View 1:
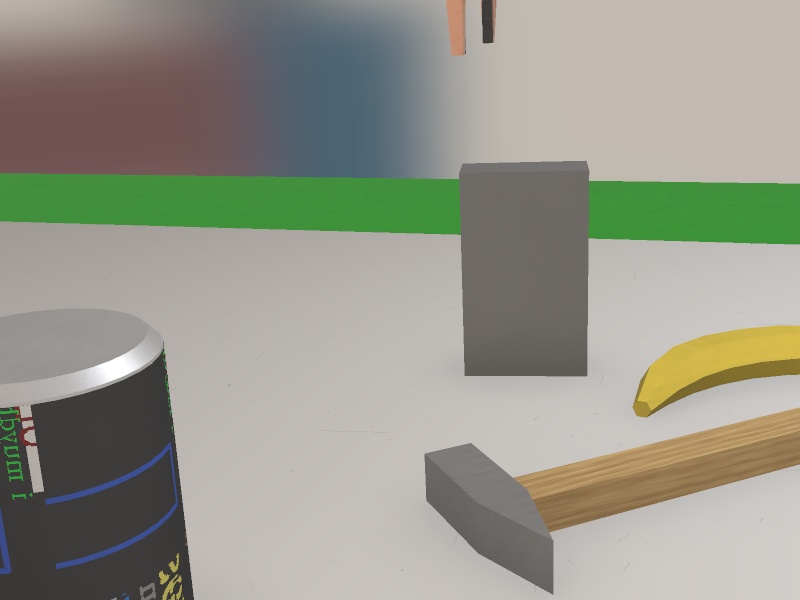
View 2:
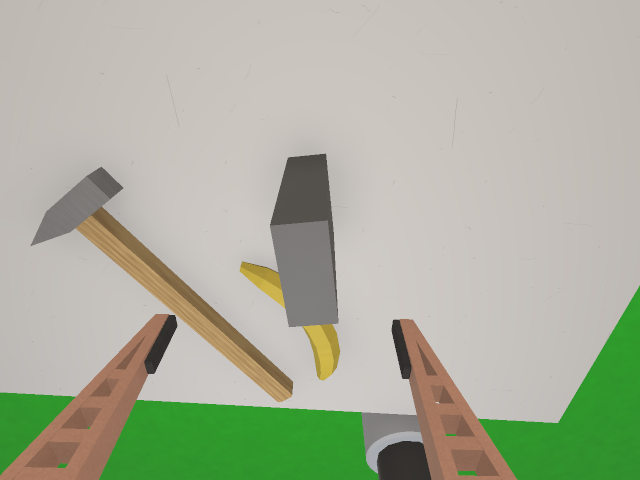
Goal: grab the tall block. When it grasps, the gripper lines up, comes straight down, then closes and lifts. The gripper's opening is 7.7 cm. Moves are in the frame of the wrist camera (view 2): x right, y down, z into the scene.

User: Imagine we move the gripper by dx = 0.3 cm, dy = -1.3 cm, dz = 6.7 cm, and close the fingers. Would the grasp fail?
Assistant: No

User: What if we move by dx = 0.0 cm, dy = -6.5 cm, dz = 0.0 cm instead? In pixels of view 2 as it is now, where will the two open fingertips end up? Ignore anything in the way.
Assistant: (176, 137) and (391, 142)

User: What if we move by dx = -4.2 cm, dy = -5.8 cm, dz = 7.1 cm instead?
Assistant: (148, 186) and (289, 189)

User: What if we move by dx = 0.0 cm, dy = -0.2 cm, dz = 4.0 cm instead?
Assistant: (209, 297) and (375, 301)

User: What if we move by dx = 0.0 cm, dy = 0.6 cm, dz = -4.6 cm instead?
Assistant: (105, 384) and (427, 391)
